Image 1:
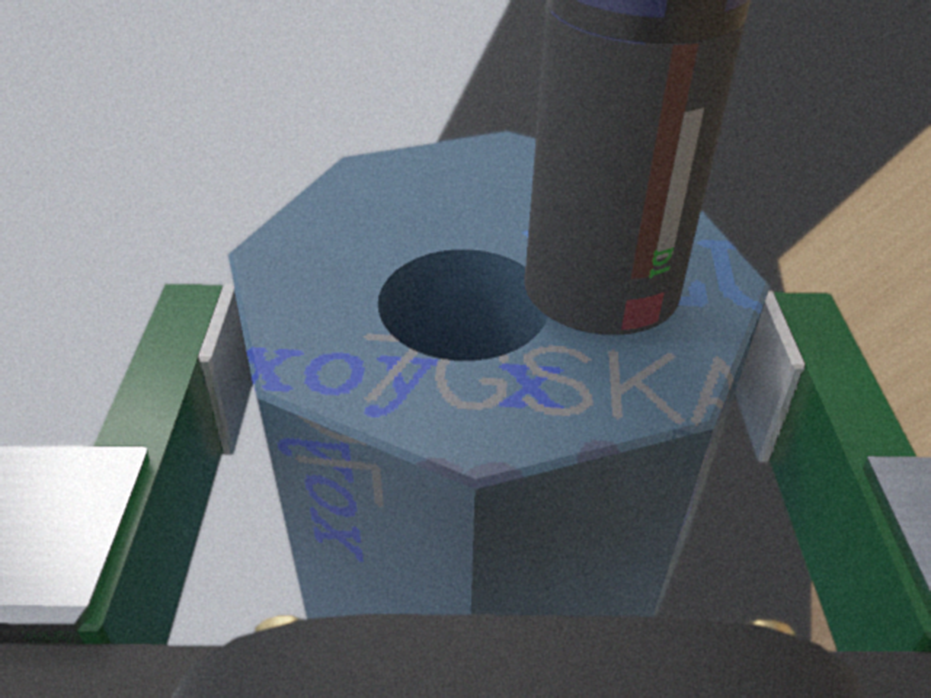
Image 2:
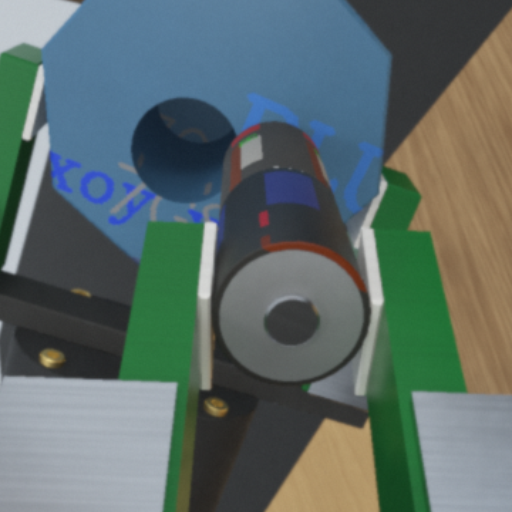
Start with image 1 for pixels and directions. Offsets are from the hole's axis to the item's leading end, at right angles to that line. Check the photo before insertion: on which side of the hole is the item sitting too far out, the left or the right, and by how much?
The right, 15.9 mm
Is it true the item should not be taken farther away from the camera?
Yes
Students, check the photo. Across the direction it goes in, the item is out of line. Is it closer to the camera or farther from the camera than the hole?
Farther
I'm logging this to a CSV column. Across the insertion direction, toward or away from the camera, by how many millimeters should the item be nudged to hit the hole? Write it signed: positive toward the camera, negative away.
4.0
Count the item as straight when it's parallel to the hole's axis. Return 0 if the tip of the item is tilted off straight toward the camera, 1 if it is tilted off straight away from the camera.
0
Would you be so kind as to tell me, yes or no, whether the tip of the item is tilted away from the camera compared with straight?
No
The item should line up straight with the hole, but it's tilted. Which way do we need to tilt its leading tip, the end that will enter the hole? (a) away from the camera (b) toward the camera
a
